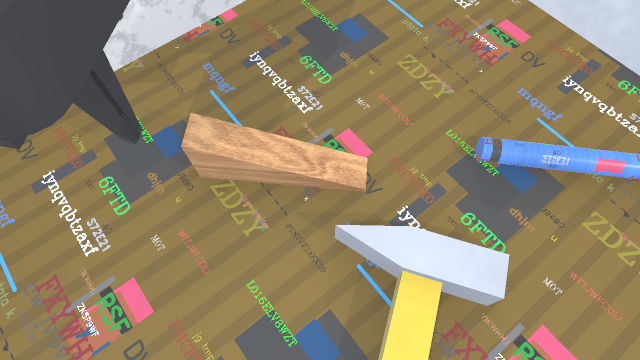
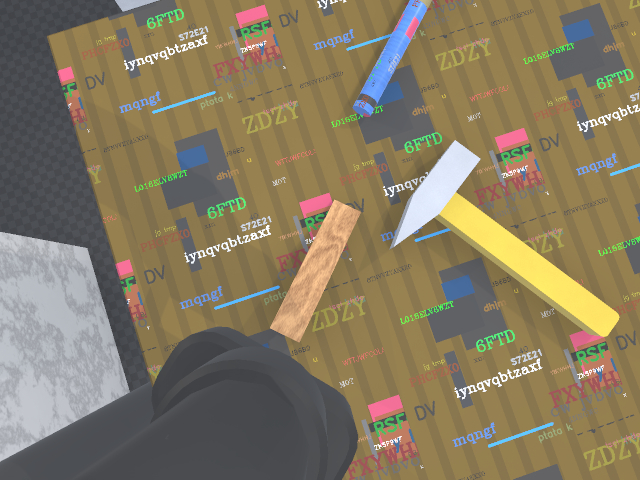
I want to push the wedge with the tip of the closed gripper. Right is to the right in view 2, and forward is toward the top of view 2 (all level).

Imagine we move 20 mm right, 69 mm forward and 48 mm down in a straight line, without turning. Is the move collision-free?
No
